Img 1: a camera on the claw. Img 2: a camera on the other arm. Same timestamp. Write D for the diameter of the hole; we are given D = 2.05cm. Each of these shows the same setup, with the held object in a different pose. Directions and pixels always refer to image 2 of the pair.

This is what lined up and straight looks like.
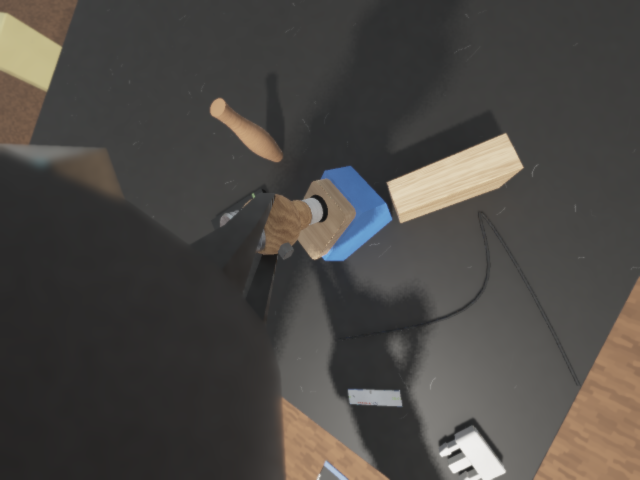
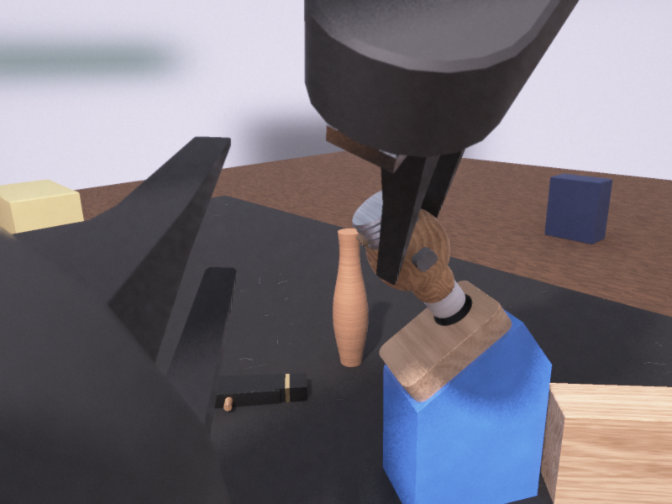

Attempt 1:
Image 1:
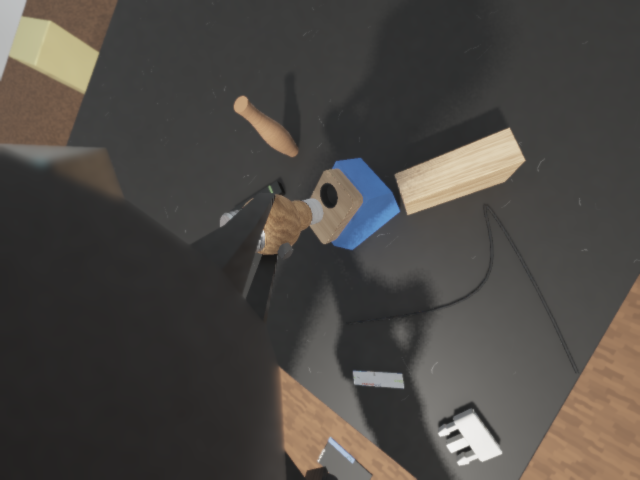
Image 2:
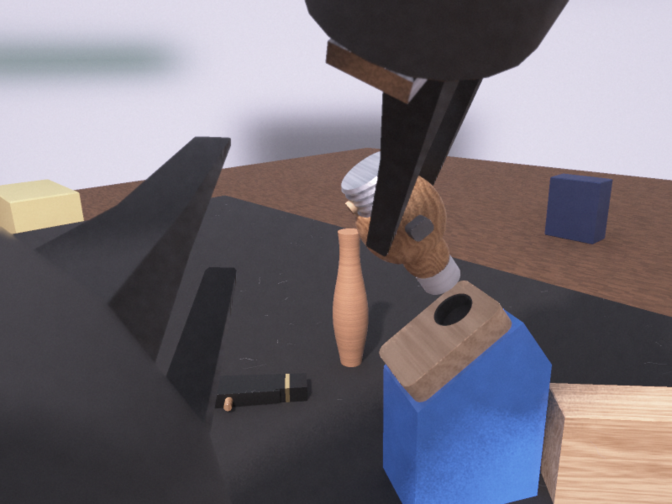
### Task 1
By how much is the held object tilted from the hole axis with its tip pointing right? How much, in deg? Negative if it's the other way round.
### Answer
-2

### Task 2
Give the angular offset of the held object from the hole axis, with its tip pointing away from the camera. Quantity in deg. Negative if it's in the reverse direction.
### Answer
2

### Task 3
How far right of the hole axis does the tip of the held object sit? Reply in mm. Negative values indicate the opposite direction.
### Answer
4.4

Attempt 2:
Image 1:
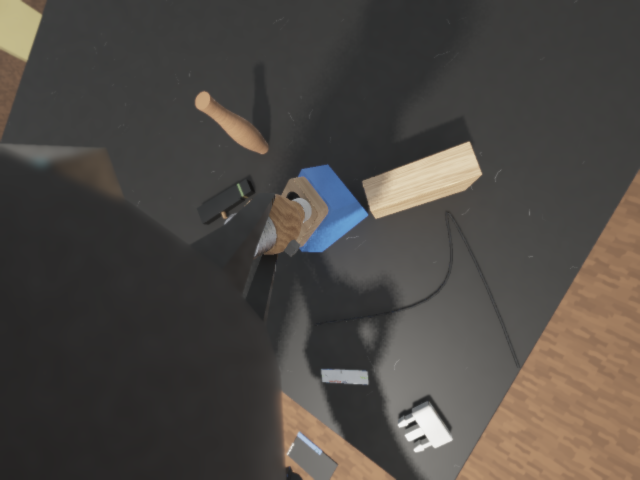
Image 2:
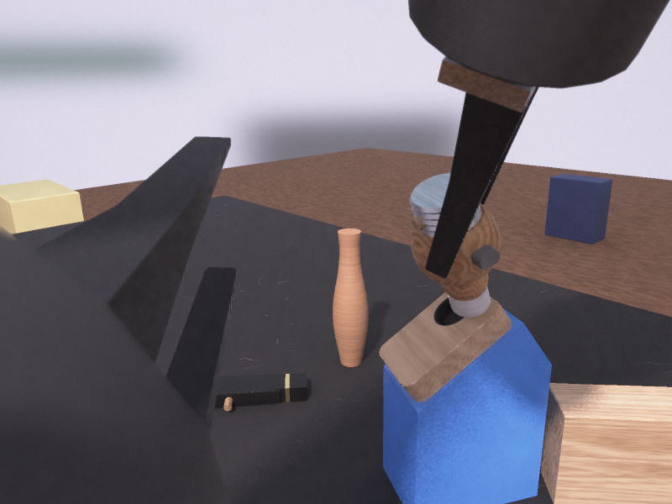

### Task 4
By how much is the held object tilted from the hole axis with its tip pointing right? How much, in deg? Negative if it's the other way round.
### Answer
-15

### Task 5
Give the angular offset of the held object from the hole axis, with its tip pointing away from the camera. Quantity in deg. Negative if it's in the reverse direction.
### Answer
10

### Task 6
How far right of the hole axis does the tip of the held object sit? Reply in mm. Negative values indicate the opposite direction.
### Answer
8.9

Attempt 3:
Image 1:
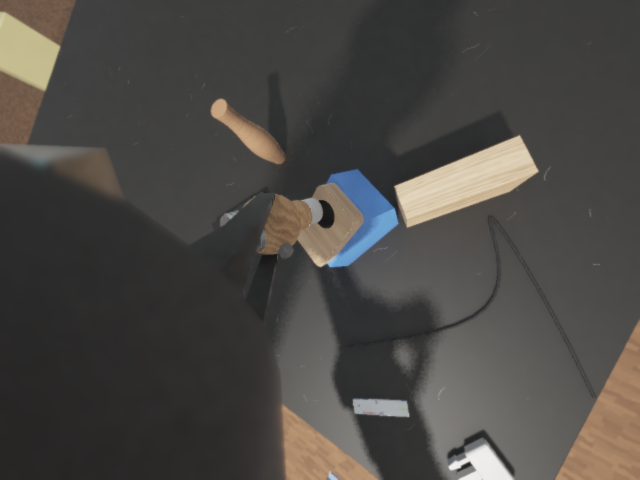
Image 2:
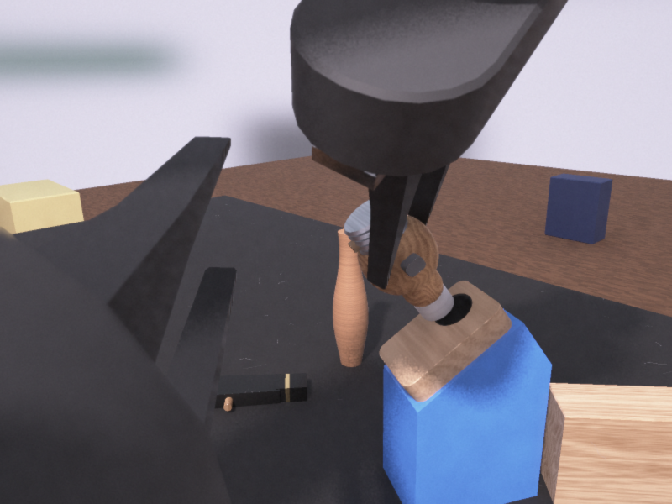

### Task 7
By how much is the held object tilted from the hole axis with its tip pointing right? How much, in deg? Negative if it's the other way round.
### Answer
0

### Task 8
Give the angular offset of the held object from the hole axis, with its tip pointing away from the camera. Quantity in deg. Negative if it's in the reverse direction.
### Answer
0

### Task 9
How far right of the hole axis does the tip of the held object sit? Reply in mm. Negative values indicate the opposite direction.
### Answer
-5.5

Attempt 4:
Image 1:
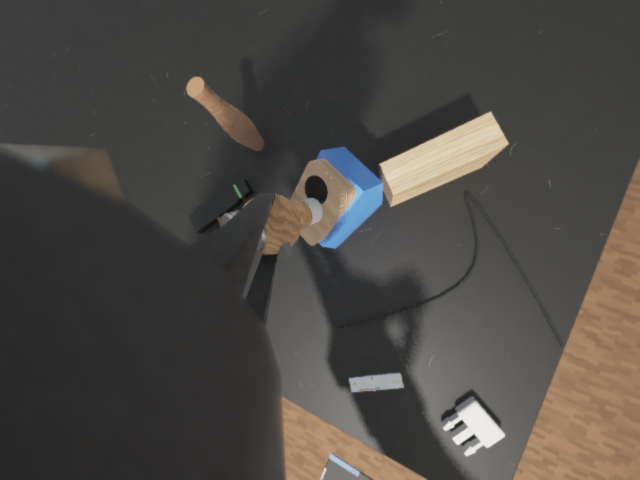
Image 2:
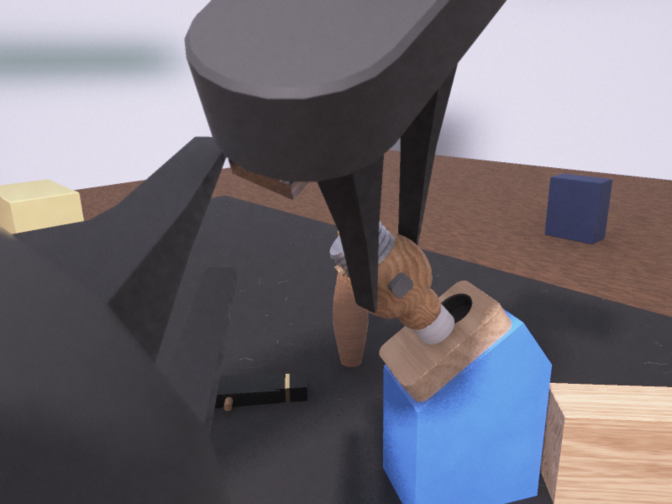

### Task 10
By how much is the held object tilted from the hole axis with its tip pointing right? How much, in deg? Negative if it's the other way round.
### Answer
4

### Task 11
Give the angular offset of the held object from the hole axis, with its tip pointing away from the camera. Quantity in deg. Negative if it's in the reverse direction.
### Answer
-6

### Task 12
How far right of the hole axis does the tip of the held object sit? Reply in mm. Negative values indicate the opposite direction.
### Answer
-11.8
